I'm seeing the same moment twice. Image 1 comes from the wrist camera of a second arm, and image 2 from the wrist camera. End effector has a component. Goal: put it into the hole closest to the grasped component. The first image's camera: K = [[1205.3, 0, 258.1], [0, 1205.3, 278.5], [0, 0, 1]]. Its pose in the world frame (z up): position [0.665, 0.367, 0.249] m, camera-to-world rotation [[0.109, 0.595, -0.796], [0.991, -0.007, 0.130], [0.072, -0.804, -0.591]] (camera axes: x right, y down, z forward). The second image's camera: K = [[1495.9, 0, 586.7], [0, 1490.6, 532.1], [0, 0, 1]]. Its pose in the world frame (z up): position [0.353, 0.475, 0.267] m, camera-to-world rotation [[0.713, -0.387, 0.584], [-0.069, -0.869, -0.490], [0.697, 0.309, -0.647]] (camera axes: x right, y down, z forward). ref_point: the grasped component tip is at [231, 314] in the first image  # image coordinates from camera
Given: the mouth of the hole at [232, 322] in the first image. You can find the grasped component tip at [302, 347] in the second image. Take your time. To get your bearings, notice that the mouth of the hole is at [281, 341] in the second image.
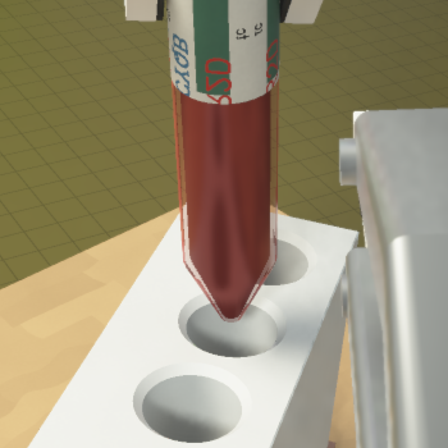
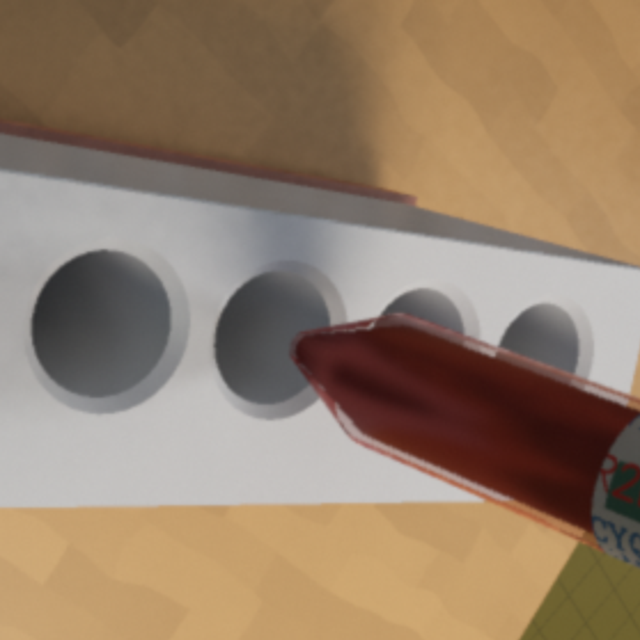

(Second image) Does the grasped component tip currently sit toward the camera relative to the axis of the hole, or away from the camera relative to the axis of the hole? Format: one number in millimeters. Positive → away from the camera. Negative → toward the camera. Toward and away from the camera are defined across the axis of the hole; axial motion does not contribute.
1.4
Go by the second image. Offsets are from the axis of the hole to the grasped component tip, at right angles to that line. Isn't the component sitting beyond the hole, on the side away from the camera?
Yes
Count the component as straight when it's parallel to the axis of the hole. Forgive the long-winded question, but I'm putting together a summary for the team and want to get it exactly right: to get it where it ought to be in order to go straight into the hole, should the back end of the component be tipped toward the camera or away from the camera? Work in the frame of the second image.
Toward
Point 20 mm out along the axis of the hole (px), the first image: [238, 247]
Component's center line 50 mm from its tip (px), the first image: [226, 126]
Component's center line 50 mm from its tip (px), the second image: [566, 452]
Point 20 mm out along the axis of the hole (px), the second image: [363, 374]
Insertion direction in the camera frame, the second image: [-0.70, -0.31, 0.65]
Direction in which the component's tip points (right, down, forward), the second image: [-0.78, -0.34, 0.53]
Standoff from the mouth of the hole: 3.2 mm
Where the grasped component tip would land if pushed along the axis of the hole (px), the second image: [289, 342]
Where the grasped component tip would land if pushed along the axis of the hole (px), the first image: [230, 326]
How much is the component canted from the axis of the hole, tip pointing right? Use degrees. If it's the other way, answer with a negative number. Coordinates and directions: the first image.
4
